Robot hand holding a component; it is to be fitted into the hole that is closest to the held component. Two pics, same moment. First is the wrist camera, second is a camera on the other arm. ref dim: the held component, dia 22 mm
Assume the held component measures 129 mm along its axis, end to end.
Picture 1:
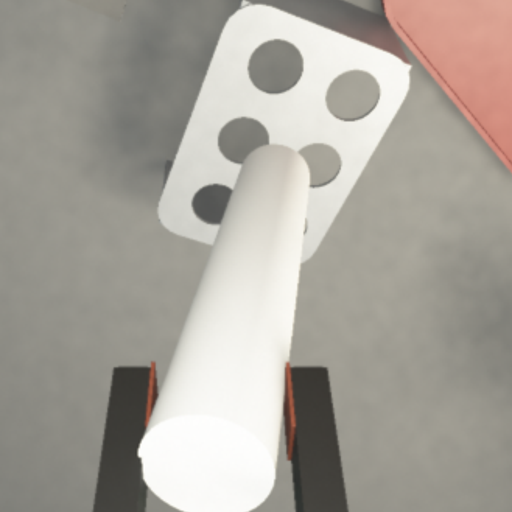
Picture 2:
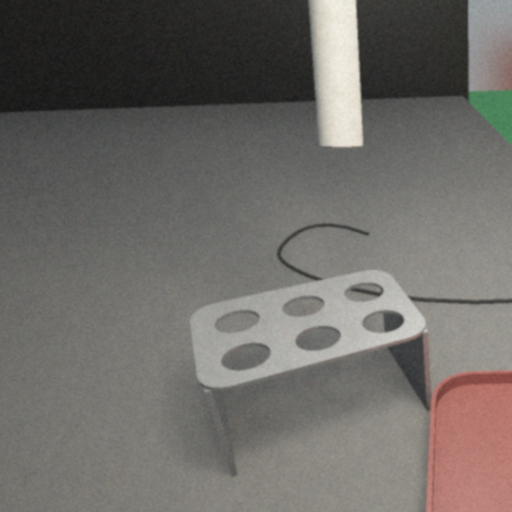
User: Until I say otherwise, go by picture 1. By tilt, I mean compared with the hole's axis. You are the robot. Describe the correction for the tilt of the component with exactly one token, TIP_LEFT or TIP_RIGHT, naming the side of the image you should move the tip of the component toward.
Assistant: TIP_LEFT
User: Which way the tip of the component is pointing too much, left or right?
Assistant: It points too much to the right.
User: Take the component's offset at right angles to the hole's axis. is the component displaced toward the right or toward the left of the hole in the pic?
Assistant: toward the left
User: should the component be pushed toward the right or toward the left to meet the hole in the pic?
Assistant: toward the right
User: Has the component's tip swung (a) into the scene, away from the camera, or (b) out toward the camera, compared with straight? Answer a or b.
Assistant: a
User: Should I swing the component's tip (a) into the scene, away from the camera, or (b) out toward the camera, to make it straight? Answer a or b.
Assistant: b
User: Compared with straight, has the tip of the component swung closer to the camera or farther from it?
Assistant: farther
